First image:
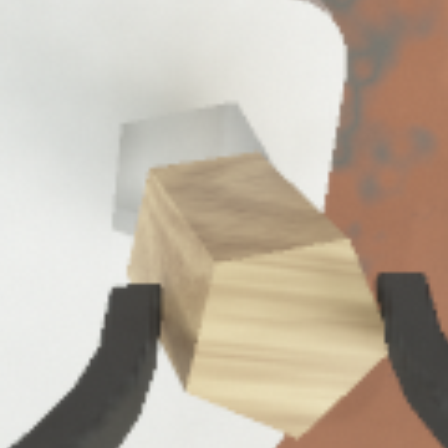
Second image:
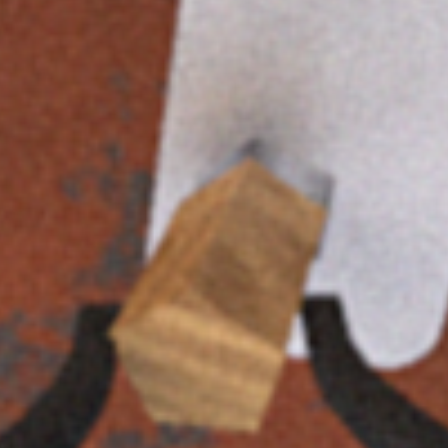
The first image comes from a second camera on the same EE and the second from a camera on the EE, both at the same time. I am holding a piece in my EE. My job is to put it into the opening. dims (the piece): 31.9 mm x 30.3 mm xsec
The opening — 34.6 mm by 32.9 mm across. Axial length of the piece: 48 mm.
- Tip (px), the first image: [211, 231]
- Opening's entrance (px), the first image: [195, 184]
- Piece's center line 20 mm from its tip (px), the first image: [240, 270]
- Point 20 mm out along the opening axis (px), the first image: [199, 228]
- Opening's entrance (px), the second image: [264, 210]
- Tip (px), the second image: [253, 227]
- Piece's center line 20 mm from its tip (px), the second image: [233, 279]
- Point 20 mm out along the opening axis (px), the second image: [263, 251]
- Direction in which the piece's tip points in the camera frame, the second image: [0.16, -0.51, 0.84]
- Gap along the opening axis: 14.8 mm
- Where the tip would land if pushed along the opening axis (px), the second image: [254, 197]
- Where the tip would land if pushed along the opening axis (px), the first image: [207, 198]

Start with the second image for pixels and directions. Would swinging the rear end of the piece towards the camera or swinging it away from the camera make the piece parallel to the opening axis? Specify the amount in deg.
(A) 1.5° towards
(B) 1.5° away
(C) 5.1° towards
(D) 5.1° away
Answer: C

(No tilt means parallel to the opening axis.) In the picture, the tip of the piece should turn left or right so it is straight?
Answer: left

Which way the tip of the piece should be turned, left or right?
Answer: It should be turned to the left.

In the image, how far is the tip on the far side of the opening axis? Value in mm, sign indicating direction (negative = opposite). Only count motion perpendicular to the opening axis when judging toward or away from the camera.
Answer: -3.1

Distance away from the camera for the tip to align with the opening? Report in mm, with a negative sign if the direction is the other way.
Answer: 3.1

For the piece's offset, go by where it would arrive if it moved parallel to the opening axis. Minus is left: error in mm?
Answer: -2.2 mm

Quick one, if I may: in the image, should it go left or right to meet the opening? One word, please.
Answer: right

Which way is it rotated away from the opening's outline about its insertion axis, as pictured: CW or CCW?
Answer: CW

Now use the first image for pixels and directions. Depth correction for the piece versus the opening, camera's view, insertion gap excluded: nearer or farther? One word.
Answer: nearer

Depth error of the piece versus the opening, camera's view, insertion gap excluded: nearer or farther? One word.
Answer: farther
